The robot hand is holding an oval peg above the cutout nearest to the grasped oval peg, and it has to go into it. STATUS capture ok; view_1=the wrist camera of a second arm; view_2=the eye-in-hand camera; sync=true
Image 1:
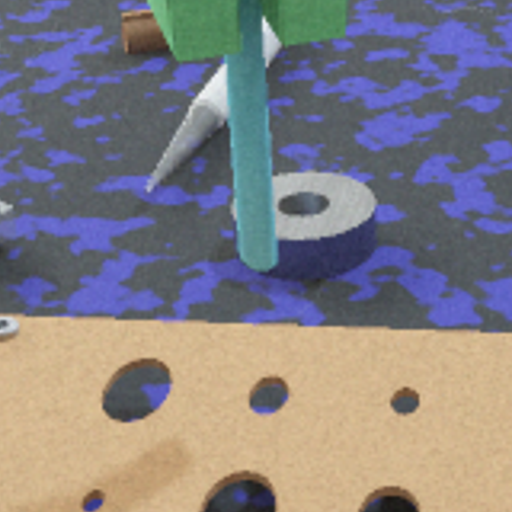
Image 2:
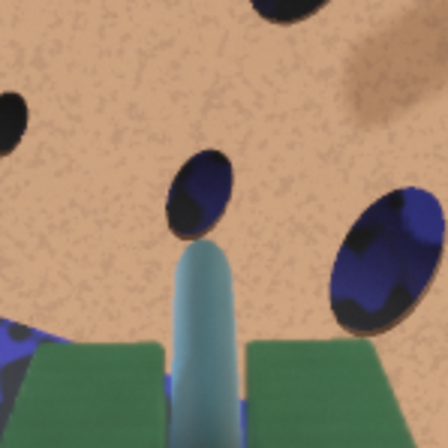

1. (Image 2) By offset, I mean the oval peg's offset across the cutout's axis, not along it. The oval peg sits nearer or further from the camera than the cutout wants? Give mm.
Nearer, 1.0 mm.
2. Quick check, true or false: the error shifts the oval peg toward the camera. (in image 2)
True
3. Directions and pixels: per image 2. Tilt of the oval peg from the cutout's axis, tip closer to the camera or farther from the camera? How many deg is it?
0°
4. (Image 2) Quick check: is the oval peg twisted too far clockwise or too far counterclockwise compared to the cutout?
counterclockwise
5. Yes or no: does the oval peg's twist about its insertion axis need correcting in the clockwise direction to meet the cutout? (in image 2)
Yes
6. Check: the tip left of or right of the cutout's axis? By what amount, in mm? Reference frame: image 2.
0.3 mm right
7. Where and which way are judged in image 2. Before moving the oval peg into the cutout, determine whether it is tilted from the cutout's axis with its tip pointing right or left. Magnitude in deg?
0°
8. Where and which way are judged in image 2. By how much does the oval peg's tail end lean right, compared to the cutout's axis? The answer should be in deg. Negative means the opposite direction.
0
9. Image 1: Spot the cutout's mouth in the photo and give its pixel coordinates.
[268, 395]
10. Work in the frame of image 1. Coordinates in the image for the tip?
[258, 254]
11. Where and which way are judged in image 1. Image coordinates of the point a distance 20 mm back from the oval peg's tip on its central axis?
[249, 128]
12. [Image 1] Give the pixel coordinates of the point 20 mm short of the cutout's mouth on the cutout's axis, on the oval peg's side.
[260, 282]
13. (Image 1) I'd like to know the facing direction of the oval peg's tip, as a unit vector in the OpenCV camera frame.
[0.08, 0.86, 0.50]
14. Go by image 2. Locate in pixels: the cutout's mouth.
[199, 195]
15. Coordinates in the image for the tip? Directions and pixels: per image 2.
[203, 288]
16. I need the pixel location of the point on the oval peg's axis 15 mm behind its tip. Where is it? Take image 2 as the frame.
[204, 365]
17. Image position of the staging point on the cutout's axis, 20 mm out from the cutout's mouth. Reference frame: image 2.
[200, 275]
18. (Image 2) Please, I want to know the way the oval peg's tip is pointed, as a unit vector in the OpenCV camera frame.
[0.00, -0.45, 0.89]
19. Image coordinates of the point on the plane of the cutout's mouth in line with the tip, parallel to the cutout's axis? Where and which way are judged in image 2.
[202, 186]
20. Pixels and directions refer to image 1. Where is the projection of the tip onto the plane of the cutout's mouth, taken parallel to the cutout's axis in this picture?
[268, 398]
